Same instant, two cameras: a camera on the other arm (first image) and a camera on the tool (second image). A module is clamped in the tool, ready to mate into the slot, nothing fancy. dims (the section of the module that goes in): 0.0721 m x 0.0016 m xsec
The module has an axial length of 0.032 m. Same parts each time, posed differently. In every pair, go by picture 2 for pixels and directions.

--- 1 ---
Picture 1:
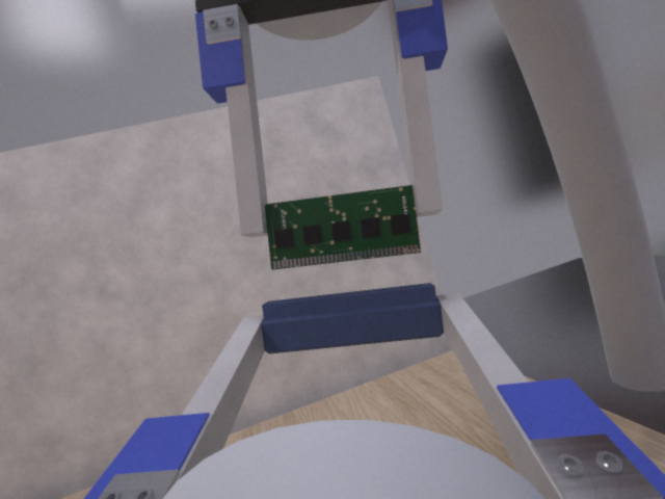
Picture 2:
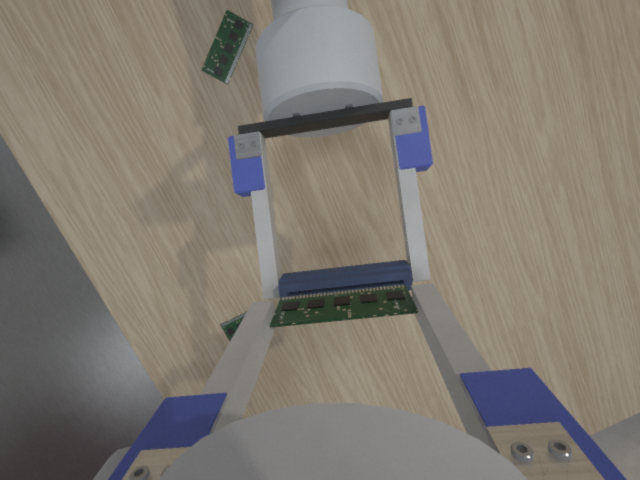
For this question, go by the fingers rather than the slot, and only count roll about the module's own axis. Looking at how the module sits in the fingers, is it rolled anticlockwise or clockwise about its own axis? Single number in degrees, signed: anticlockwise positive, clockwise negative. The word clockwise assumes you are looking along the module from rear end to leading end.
0.0
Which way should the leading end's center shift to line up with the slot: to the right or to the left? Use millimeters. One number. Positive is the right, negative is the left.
1.5
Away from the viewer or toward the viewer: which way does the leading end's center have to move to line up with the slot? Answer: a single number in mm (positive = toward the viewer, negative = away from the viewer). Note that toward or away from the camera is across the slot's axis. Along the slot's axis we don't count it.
-3.0
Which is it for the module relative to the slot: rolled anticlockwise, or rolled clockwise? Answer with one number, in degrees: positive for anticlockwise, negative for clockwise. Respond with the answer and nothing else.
0.0
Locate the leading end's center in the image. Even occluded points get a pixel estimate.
(342,292)

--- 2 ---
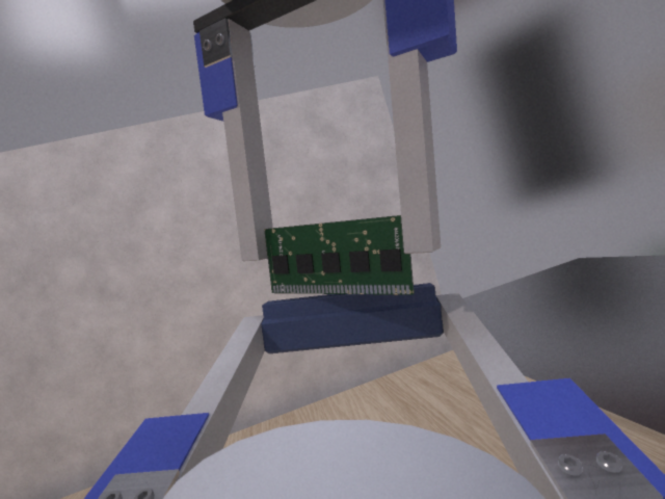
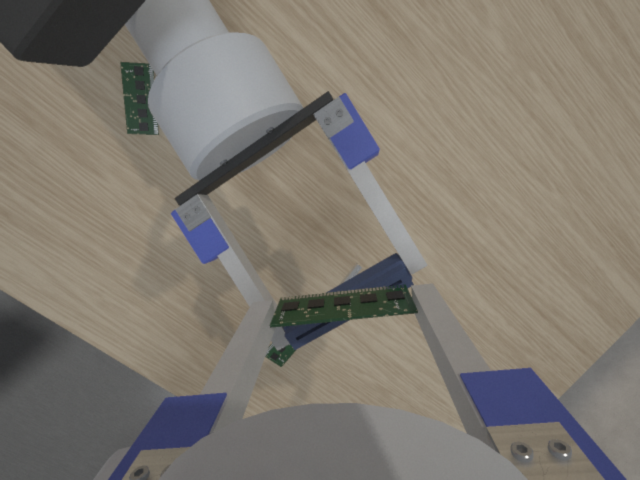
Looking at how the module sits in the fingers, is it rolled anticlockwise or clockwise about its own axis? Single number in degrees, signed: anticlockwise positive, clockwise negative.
0.0
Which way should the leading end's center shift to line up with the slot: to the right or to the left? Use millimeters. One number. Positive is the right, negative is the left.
1.4
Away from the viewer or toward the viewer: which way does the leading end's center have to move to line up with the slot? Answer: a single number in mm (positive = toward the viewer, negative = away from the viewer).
-13.8
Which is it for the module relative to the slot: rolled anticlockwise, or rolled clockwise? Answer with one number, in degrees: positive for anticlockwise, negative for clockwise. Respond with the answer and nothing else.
-24.3
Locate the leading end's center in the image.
(342,292)

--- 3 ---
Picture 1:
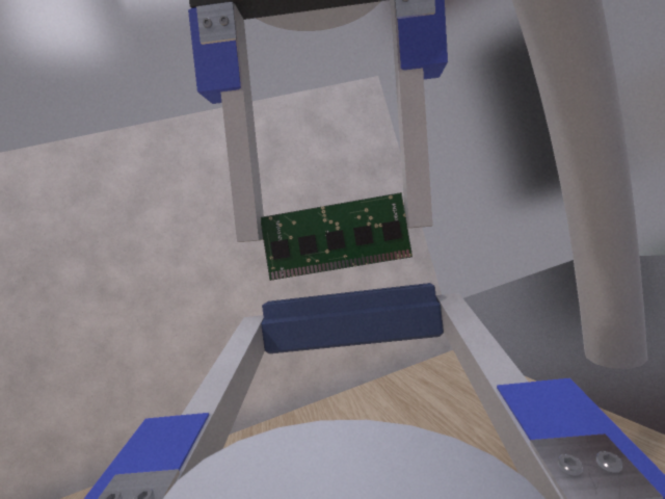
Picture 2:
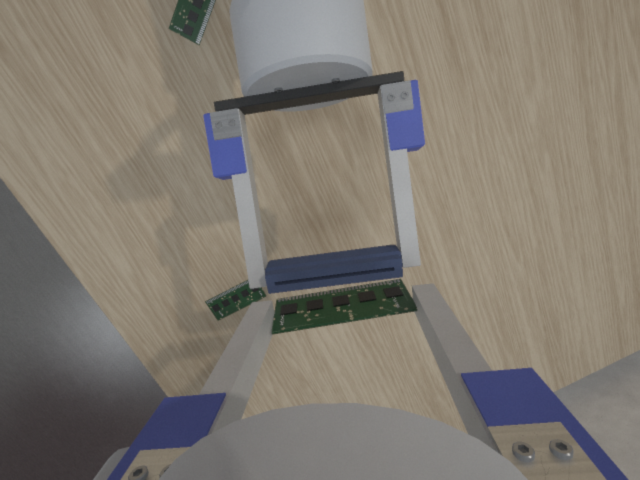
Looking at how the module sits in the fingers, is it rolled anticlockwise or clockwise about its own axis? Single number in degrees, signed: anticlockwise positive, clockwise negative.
0.9
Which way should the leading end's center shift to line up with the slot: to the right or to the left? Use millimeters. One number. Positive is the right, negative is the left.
-2.2
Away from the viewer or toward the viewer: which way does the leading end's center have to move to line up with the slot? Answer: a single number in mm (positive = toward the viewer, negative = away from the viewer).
3.1
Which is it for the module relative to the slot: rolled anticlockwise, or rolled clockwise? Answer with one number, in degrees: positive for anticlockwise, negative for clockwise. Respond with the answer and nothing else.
1.2
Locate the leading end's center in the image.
(338,289)

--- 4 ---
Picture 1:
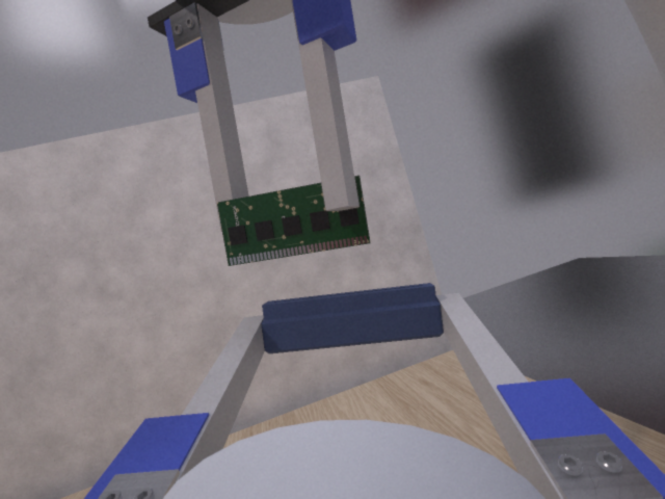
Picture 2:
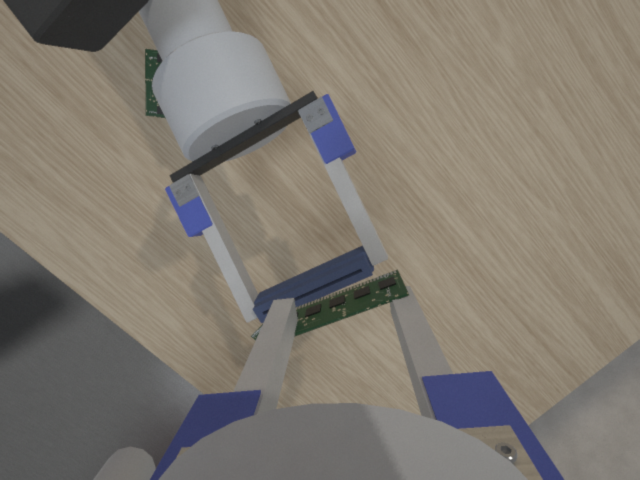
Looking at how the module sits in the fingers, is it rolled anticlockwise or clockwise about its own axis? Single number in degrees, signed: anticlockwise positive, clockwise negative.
15.4
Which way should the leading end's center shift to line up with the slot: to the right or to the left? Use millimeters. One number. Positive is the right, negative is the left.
-16.7
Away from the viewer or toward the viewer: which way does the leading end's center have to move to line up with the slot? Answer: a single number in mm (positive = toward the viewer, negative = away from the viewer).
-13.8
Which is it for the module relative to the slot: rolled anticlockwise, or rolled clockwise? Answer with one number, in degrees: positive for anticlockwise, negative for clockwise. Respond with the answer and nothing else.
-4.0
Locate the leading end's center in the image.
(338,292)
